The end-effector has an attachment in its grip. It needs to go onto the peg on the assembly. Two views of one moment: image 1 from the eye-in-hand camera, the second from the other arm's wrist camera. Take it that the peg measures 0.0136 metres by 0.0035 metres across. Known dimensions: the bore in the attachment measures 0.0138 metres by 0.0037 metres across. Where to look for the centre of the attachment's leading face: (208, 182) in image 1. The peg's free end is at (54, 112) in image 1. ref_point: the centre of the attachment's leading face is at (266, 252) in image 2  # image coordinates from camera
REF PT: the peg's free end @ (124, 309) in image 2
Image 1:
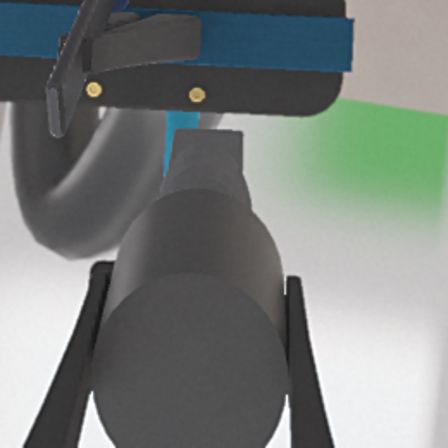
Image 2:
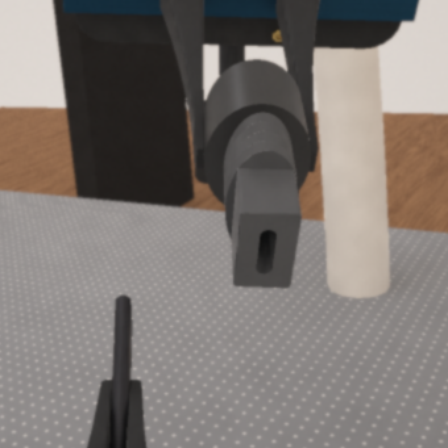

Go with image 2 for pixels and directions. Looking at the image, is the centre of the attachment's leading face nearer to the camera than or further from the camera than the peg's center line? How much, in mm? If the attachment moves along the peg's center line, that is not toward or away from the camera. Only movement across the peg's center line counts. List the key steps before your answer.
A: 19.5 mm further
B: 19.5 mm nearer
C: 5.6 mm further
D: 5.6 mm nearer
Image 2: leading end at (266, 252), peg at (124, 309)
Image 1: leading end at (208, 182), peg at (54, 112)
Let g be the gap along the axis, d the offset away from image 2's camera, and s the offset to the right in image 2
s ≈ 32.6 mm
In image 2 it looks 13.3 mm out along the axis: 0.85 g - 0.52 d + 0.06 s = 13.3
In image 1 it looks 2.2 mm out along the axis: 0.62 g - 0.75 d - 0.25 s = 2.2
Solving: g = 9.9 mm, d = -5.6 mm
=> D
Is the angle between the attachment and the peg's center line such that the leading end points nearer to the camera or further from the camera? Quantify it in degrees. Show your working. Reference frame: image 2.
Leading end at (266, 252)
50 mm back along its center line: (253, 126)
If it were straight, that would be at (247, 103)
The difference has a component of 22.2 px further from the camera
At about 2.62 px/mm, that's 22.2 / 2.62 = 8.5 mm
Its back end leans asin(8.5 / 50) = 10° that way, so its leading end points nearer to the camera
=> Nearer, 10°
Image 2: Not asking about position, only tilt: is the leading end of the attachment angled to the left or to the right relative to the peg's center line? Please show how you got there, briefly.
Leading end at (266, 252)
50 mm back along its center line: (253, 126)
If it were straight, that would be at (247, 103)
The difference has a component of 7.1 px to the right
At about 3.63 px/mm, that's 7.1 / 3.63 = 2.0 mm
Its back end leans asin(2.0 / 50) = 2° that way, so its leading end points to the left
=> Left
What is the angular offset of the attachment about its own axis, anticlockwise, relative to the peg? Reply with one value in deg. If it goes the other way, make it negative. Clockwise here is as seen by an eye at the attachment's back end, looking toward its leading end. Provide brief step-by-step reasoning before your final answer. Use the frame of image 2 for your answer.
Across its leading end, its midline runs from (236, 251) to (296, 253)
Matched to the peg, that would run from (236, 251) to (296, 253)
So it's rolled about 0°
=> 0
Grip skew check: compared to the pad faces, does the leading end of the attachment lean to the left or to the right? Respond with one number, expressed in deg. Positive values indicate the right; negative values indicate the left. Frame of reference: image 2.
0
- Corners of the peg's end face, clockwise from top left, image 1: (48, 88), (57, 88), (61, 136), (52, 135)
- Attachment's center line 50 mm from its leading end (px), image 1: (192, 355)
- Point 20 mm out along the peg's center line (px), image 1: (29, 175)
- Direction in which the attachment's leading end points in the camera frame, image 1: [0.00, -0.31, 0.95]
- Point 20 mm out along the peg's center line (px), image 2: (126, 238)
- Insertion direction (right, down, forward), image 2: [0.01, 0.73, -0.68]
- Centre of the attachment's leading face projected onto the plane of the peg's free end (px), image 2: (271, 289)
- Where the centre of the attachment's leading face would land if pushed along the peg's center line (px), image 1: (213, 151)
